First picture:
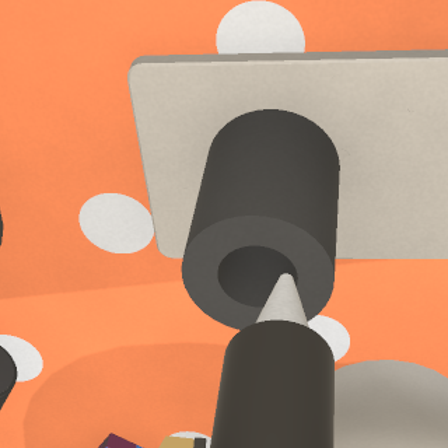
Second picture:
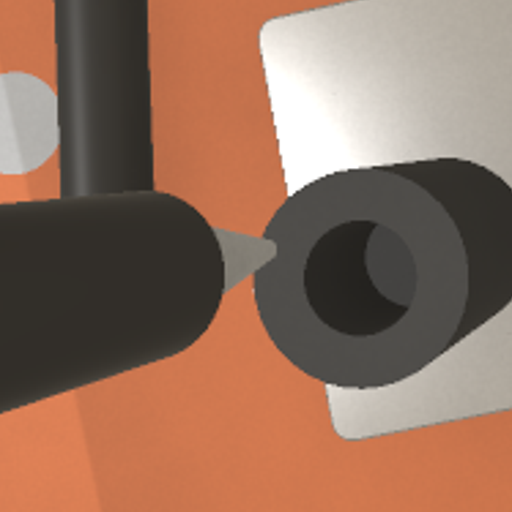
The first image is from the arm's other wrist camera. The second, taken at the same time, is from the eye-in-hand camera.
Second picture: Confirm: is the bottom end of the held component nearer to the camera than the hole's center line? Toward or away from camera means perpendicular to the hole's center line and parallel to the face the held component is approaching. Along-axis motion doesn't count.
no

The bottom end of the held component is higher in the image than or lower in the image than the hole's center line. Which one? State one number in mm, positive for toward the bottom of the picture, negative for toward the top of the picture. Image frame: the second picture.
-6.3

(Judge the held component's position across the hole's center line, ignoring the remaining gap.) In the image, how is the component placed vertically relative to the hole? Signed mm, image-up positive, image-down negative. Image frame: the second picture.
+6.3 mm

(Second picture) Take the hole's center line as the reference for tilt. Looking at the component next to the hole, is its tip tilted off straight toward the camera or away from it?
Its tip is tilted off toward the camera.

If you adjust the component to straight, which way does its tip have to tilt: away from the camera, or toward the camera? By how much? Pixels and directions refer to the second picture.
Away from the camera, 4.4 degrees

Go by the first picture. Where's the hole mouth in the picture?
[257, 277]

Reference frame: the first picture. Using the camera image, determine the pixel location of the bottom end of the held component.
[286, 279]

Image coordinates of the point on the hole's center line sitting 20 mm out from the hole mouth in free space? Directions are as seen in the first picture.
[245, 362]

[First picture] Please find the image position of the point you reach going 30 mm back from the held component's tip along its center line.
[274, 413]

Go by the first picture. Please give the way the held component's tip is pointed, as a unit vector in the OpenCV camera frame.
[0.07, -0.58, 0.81]

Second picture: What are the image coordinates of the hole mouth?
[360, 278]

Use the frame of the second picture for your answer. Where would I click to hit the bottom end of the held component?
[267, 249]

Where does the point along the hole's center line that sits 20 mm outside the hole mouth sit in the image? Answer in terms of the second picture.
[281, 309]

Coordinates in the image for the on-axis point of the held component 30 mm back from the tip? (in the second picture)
[64, 292]

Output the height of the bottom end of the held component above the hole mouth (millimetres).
7.9 mm

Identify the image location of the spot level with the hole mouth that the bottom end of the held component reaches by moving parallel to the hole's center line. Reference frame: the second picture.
[299, 241]

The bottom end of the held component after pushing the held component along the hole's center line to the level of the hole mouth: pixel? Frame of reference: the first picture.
[289, 247]
